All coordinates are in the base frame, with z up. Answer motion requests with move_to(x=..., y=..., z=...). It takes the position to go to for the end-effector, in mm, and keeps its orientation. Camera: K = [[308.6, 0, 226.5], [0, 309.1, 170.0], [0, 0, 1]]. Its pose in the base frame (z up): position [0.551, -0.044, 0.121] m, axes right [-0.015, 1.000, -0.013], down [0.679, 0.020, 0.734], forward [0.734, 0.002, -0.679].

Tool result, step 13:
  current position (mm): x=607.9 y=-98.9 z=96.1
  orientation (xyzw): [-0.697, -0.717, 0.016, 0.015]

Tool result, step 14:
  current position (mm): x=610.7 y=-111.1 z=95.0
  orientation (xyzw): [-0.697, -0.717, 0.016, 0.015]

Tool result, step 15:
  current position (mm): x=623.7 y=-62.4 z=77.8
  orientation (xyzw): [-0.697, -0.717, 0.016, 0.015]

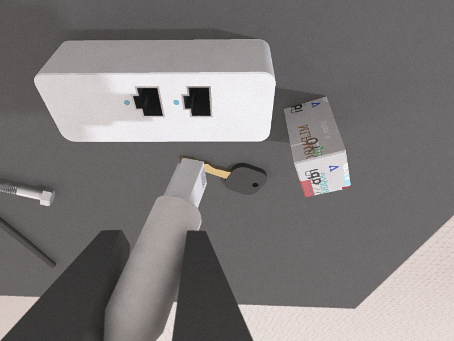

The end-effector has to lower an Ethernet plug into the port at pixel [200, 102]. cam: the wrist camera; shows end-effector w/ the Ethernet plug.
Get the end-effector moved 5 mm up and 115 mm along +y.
move_to(x=623.7, y=52.6, z=82.8)

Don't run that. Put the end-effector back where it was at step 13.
move_to(x=607.9, y=-98.9, z=96.1)

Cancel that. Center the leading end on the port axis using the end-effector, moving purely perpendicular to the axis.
move_to(x=616.9, y=-62.7, z=77.8)
